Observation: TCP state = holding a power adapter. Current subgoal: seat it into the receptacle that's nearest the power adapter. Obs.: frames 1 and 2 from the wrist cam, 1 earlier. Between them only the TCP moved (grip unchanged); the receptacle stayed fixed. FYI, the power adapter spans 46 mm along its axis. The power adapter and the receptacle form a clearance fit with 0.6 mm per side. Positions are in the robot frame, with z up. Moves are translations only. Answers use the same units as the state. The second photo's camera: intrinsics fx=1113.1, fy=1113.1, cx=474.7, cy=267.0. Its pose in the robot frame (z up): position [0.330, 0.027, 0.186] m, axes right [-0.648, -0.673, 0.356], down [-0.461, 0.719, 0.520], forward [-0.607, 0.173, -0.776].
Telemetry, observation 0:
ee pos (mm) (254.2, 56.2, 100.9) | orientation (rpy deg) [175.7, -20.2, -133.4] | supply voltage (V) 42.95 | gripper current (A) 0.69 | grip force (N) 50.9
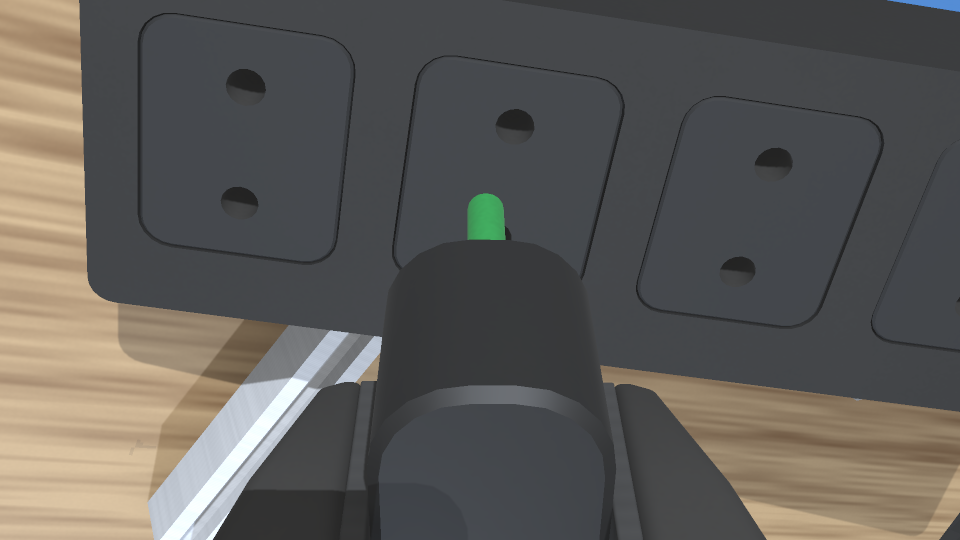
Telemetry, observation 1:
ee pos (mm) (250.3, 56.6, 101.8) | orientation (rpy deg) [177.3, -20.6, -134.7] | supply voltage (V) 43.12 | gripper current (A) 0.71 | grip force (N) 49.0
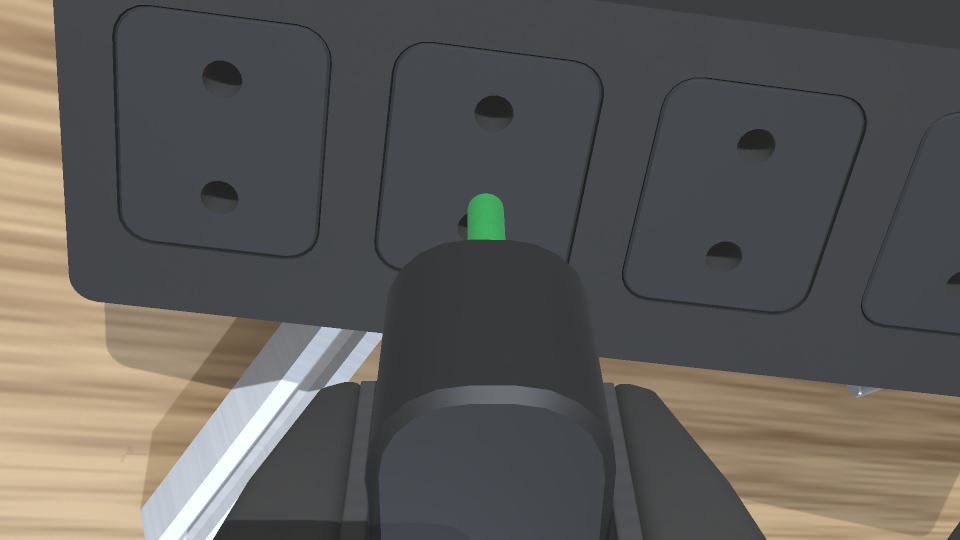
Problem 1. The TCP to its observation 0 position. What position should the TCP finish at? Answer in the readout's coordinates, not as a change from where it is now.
(254.2, 56.2, 100.9)

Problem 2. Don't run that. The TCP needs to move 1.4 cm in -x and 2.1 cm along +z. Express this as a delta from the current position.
(-14.0, 0.0, 21.0)
